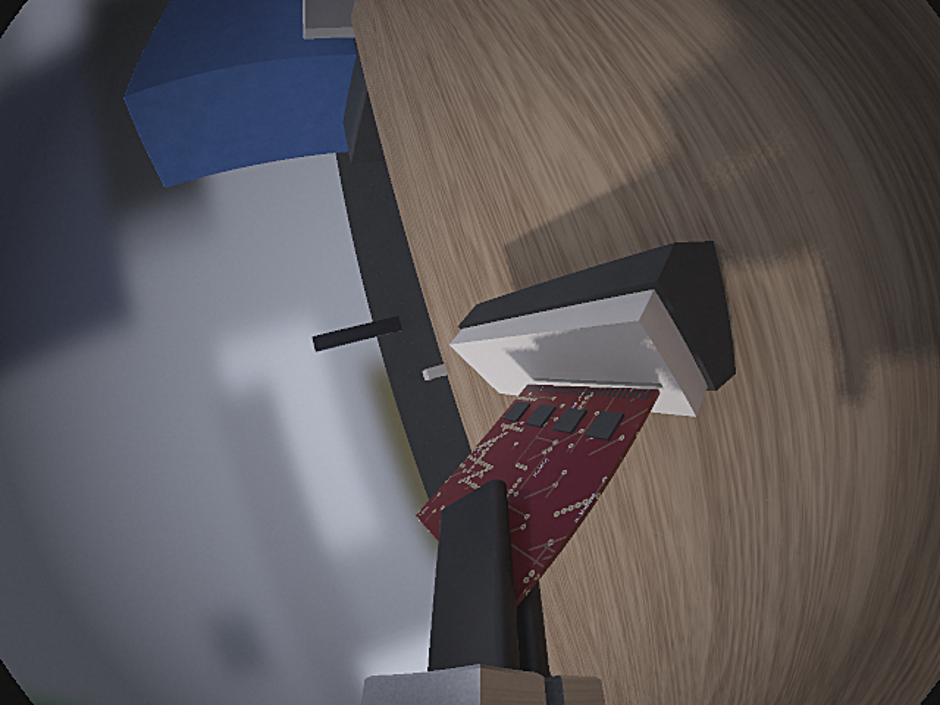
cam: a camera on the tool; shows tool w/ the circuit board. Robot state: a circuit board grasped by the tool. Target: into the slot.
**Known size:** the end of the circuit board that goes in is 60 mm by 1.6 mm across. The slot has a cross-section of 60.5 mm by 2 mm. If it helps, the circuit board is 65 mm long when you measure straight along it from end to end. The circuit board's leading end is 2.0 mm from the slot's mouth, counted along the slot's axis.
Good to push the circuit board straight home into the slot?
Not yet. Swing the circuit board's tail end 3° right and 4° farther from the camera, pivoting on its leading end. Then push it straight in.

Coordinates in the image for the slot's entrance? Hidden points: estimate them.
(585, 382)

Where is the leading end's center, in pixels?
(582, 387)

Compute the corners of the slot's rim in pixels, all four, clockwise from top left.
(531, 378), (658, 384), (661, 388), (534, 381)

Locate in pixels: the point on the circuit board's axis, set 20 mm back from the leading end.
(548, 435)

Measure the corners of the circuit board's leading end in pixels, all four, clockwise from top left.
(529, 383), (655, 388), (657, 392), (531, 386)

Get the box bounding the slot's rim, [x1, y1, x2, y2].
[531, 378, 661, 388]

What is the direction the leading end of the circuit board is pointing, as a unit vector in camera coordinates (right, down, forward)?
[0.63, -0.68, 0.37]

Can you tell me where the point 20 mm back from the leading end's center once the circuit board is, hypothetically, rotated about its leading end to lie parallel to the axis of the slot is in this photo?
(550, 438)

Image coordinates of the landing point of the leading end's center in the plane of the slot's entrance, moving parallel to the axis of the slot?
(585, 382)

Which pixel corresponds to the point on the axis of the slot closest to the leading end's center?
(582, 387)

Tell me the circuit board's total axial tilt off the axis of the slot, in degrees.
5
